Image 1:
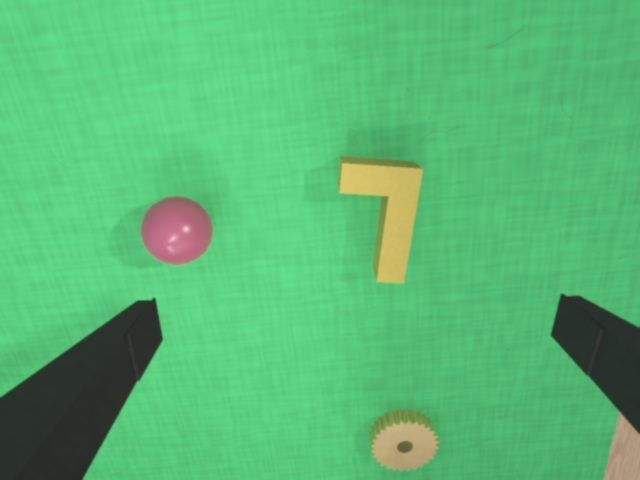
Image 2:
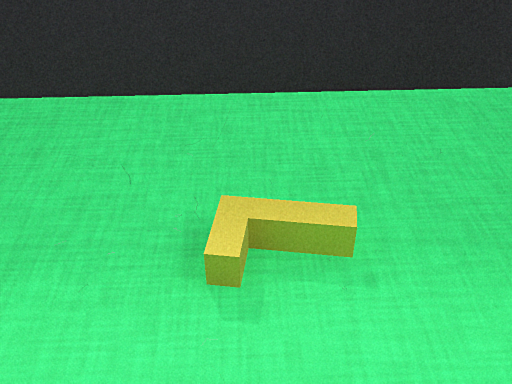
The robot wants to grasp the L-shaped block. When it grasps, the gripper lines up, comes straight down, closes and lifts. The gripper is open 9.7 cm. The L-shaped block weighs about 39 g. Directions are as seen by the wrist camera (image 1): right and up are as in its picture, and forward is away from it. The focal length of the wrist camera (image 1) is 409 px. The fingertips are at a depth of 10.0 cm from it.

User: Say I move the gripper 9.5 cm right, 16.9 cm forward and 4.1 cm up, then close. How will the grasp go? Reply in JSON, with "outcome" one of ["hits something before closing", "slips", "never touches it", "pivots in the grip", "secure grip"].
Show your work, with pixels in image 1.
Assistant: Open fingertips: [404, 207] and [551, 206]
Their height above the table: 0.5 cm
Way in: a finger hits the L-shaped block at [410, 206].
Answer: {"outcome": "hits something before closing"}
